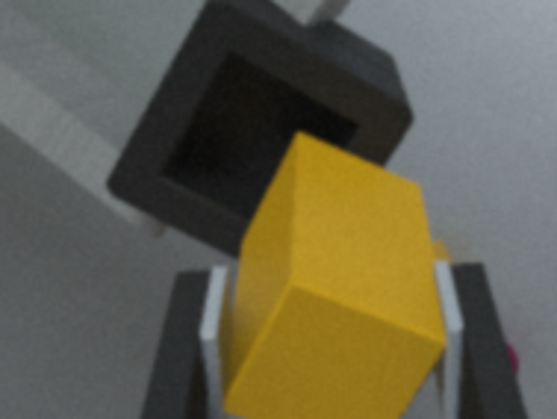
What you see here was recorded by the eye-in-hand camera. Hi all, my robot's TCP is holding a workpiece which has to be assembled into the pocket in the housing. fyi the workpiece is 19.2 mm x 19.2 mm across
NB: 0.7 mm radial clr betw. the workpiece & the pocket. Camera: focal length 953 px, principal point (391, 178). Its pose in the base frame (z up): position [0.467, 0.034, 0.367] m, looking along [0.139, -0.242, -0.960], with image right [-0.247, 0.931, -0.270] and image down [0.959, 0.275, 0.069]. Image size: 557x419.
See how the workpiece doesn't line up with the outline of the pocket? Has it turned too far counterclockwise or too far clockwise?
counterclockwise
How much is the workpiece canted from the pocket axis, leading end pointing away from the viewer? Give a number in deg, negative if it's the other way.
-5
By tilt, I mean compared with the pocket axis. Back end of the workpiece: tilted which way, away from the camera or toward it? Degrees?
Away from the camera, 5°
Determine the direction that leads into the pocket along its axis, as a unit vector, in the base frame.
[-0.20, -0.40, -0.90]
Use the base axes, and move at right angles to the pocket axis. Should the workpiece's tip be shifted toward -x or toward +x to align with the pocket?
-x
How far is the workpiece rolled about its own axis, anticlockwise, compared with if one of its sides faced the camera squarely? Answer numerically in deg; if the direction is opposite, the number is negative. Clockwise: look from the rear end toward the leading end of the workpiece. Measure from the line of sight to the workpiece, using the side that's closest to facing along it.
-27
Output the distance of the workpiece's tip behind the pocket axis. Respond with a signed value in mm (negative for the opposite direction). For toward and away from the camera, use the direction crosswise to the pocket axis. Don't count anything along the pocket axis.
8.2
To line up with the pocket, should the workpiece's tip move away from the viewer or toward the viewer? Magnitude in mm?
8.2 mm toward
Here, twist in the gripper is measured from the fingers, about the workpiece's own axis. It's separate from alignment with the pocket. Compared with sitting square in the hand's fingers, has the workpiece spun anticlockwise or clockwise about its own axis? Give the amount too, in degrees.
27 deg clockwise
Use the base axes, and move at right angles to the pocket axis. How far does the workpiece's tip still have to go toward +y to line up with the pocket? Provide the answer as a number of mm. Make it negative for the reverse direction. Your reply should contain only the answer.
-10.4
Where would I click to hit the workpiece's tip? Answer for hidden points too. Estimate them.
(330, 211)
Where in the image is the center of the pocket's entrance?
(260, 152)
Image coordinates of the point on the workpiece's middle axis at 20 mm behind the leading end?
(332, 285)
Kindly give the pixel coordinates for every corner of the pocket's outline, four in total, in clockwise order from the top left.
(230, 55), (359, 128), (286, 242), (161, 176)
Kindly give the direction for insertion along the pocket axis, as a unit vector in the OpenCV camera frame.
[-0.08, -0.36, 0.93]
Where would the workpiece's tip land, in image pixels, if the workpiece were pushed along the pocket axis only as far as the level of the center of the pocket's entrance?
(330, 207)
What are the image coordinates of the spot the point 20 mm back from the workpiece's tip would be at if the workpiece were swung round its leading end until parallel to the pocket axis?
(333, 273)
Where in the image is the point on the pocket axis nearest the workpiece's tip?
(259, 155)
